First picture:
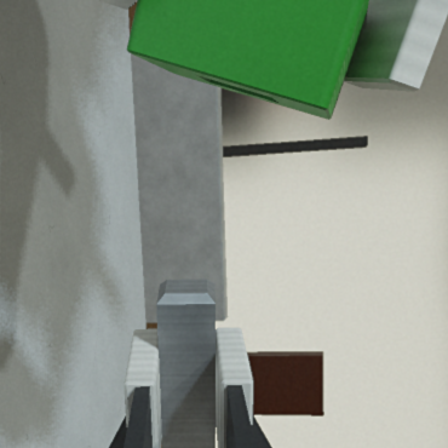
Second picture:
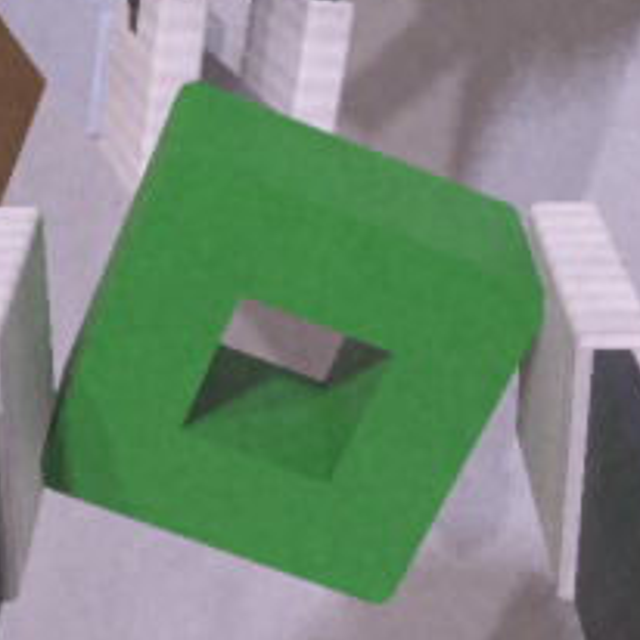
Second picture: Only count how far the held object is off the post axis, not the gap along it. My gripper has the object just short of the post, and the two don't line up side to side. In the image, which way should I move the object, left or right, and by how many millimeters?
Right, 8.4 mm
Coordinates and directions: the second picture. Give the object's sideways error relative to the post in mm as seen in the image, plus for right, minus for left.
-8.4 mm
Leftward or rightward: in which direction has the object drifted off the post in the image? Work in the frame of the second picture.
Leftward
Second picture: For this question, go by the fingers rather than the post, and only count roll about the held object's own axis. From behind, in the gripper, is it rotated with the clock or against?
with
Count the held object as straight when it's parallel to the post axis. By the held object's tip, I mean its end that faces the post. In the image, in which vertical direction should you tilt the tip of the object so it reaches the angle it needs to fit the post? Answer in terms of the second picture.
Down
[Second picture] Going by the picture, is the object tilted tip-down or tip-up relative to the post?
tip-up
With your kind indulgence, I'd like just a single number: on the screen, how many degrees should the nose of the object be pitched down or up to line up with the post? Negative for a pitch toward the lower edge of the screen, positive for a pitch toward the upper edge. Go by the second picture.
-3°
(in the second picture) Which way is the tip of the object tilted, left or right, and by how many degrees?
Right, 17 degrees
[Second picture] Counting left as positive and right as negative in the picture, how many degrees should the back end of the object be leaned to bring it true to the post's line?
-17°
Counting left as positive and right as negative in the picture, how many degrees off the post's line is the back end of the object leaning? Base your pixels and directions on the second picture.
17°
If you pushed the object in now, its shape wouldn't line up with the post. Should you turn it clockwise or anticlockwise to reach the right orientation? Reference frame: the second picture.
Turn it anticlockwise.
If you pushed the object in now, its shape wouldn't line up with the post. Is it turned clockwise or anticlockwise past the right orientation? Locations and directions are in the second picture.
It's turned clockwise past it.
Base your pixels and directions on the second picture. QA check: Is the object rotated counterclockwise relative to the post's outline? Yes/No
No
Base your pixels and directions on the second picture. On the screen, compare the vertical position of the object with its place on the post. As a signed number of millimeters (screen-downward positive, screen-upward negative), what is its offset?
-2.8 mm
